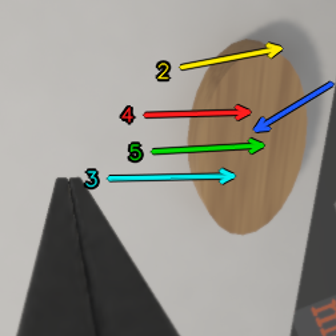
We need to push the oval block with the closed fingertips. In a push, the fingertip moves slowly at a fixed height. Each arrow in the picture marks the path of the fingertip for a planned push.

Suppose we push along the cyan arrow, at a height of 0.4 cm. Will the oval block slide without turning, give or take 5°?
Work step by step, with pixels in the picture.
The push goes from [109, 178] to [232, 175].
In the picture, it goes mostly right.
The center of mass is at [244, 141]. Projected to the push's height, it's at [240, 137].
The push's line passes below the center of mass.
Pushing right, below the center of mass, turns it counterclockwise.
Answer: No.
